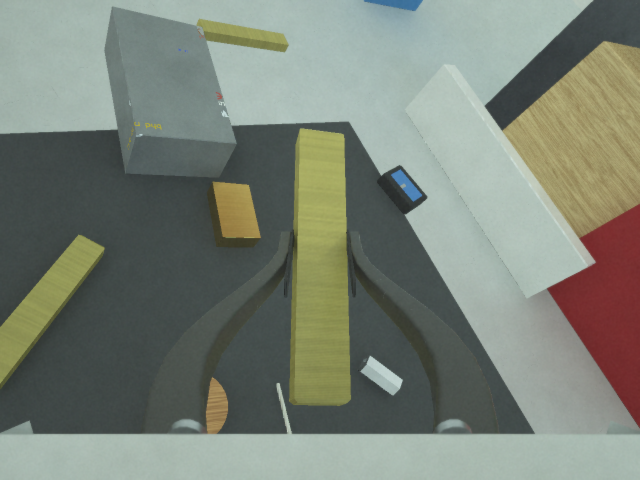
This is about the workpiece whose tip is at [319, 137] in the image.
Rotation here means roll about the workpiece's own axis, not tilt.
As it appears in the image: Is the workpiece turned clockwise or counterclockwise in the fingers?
clockwise

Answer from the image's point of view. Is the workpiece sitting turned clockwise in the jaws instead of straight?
yes
